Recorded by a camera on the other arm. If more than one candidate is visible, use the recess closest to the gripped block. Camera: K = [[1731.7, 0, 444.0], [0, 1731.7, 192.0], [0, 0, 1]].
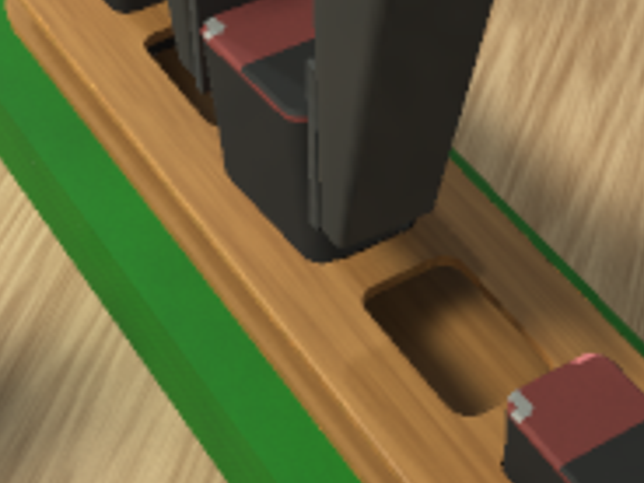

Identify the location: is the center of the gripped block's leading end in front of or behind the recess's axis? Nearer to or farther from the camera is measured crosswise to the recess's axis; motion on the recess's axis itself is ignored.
Behind
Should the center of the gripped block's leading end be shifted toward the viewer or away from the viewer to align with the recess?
Toward
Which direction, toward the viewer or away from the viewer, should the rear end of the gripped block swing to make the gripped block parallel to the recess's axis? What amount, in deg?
Toward, 6.0 deg
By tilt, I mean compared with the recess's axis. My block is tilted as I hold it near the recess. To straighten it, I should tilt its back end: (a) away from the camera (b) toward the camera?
b
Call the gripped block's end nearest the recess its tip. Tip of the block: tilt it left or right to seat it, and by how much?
Left by 3.5°
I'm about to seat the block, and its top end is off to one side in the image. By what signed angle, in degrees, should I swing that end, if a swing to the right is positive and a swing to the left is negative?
3.5°
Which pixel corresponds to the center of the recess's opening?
(456, 332)
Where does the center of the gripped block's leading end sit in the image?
(317, 196)
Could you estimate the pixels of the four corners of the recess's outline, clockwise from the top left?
(352, 295), (450, 248), (564, 371), (462, 424)
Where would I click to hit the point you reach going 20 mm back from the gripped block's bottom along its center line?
(300, 63)
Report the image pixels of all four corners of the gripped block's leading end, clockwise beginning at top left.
(223, 169), (318, 130), (417, 224), (317, 269)
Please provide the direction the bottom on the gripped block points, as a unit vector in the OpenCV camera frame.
[0.06, 0.79, 0.61]
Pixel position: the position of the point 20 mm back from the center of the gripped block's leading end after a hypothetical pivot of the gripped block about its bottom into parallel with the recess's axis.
(310, 73)
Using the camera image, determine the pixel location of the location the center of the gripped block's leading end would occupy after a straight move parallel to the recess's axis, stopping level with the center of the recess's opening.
(324, 305)
